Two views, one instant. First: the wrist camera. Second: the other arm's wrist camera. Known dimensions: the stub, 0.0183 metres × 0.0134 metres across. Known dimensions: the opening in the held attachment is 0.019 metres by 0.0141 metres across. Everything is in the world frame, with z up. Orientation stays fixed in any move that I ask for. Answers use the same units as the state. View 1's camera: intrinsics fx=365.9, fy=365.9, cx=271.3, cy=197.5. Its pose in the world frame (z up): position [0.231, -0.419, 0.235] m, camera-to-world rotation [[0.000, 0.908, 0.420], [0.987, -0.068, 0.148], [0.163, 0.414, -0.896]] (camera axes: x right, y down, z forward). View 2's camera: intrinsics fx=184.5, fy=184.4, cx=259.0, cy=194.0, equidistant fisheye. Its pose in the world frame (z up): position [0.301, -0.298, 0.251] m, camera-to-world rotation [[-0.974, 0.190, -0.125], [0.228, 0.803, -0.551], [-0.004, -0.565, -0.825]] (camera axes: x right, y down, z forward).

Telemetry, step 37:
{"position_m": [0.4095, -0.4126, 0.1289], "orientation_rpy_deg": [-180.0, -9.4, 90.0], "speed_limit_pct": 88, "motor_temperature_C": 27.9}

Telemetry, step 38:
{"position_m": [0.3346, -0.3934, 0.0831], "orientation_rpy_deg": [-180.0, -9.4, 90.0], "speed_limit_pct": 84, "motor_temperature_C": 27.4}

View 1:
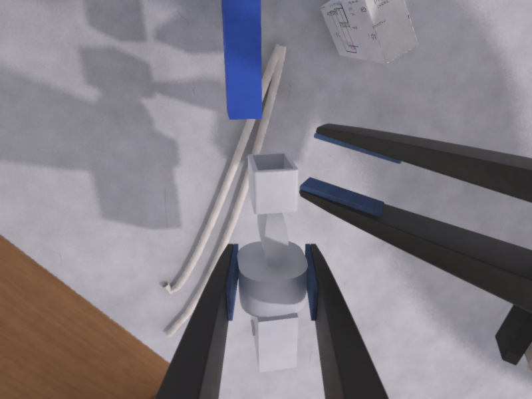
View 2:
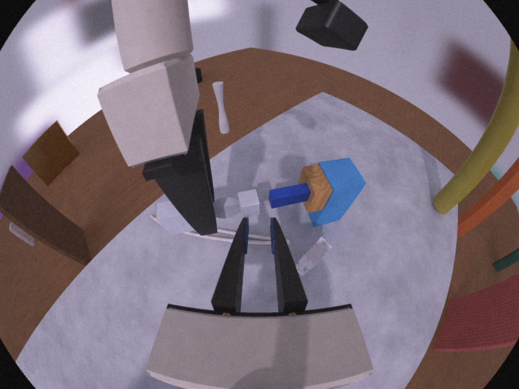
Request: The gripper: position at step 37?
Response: [0.4095, -0.4126, 0.1289]
